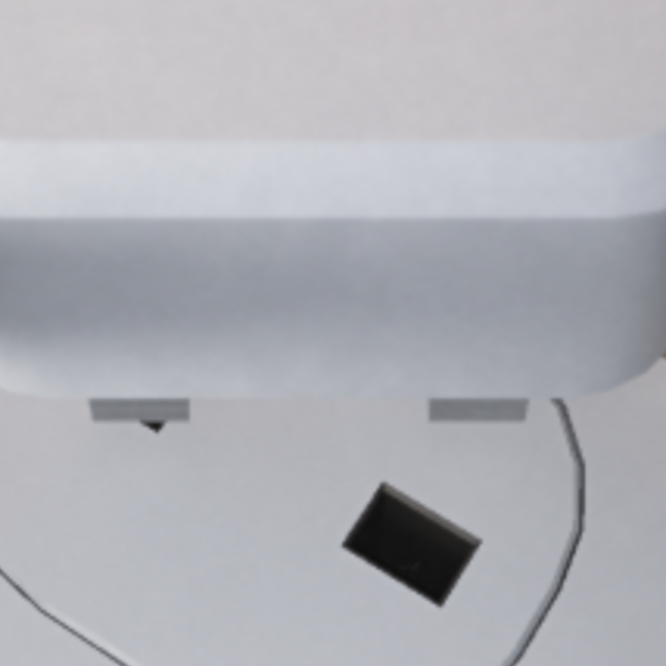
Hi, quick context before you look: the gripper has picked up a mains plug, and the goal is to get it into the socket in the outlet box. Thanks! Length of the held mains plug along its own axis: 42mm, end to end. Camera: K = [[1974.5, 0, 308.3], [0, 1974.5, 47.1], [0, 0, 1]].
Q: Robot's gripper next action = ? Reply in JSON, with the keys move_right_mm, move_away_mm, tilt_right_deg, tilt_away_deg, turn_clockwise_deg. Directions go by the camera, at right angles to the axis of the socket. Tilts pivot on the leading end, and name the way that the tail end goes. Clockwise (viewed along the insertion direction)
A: {"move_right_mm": -2.7, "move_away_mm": -3.2, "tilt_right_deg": 0, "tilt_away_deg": 0, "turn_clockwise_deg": 33}

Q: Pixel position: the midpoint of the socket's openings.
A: (269, 457)

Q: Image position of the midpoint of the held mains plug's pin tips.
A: (308, 397)

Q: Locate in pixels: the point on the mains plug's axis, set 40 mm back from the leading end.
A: (308, 59)

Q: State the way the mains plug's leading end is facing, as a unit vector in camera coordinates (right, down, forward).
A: [0.00, 0.57, 0.83]

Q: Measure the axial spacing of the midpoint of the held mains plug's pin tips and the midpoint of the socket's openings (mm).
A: 2.4 mm
